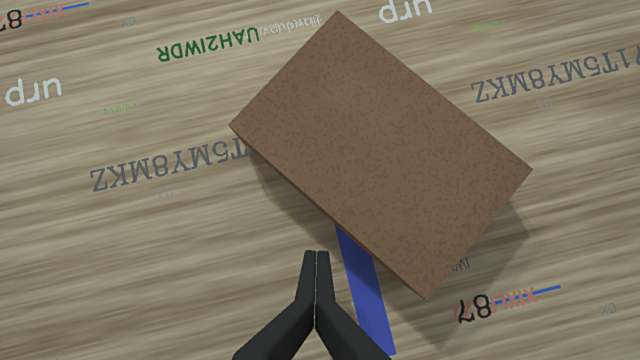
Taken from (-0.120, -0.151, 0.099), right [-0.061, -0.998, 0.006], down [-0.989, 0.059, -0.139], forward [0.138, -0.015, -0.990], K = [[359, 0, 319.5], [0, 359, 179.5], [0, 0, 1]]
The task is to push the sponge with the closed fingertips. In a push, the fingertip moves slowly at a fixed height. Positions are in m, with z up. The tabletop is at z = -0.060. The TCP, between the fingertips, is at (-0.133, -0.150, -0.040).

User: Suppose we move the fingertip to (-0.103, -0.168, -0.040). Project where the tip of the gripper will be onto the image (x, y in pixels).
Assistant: (358, 183)

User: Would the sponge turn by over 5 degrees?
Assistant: No

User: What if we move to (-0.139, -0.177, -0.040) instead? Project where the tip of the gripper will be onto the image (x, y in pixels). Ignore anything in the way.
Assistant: (388, 278)

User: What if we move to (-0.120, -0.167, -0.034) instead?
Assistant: (359, 228)
